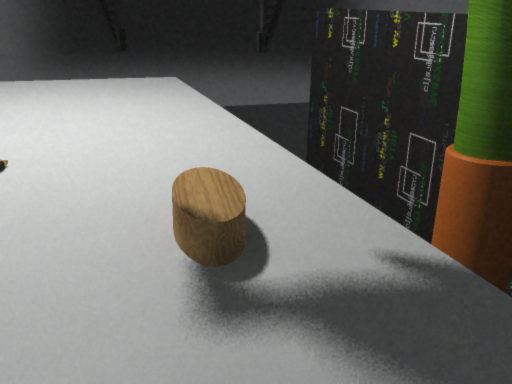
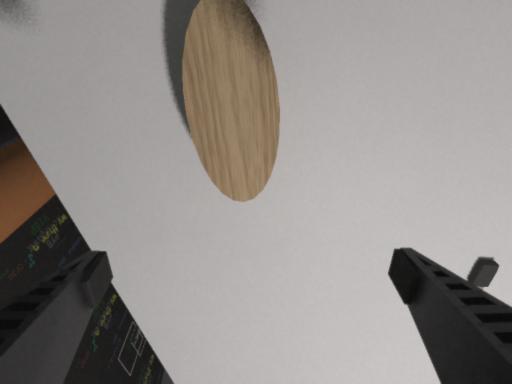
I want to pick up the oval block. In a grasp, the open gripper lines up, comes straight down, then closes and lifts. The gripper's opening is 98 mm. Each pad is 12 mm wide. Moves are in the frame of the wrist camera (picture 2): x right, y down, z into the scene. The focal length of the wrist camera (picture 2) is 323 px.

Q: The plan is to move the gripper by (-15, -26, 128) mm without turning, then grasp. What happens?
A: A finger catches its edge, and pushes it aside.

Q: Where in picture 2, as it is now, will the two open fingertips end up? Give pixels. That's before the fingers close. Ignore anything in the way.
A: (167, 190) and (298, 189)

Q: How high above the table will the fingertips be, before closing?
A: 8 mm
